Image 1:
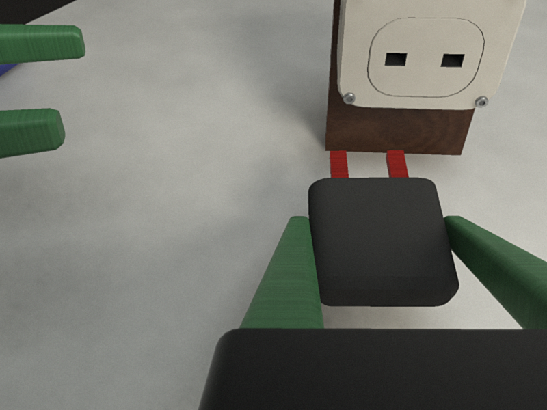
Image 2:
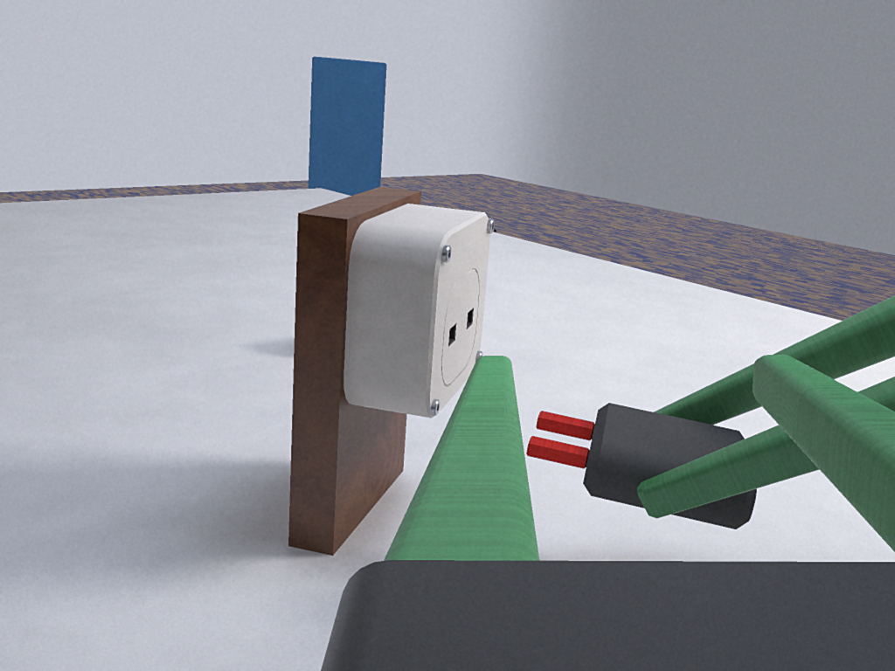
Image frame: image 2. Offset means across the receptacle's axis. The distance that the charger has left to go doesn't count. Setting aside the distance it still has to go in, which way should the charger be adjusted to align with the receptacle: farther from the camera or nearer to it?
Farther
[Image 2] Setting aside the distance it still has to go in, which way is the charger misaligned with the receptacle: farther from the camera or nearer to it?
Nearer
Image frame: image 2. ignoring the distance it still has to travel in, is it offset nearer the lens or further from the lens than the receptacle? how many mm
nearer the lens, 12.8 mm
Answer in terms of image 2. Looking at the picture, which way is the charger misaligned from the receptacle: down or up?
Down
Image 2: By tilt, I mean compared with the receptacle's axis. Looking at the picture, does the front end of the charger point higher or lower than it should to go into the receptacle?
higher
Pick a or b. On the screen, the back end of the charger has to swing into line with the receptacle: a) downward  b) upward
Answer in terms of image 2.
b
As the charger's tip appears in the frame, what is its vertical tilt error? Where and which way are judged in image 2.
Tip tilted up
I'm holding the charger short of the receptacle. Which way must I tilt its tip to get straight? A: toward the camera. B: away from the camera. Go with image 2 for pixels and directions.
B
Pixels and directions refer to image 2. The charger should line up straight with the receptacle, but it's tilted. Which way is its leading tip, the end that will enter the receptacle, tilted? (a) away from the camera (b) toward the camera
b
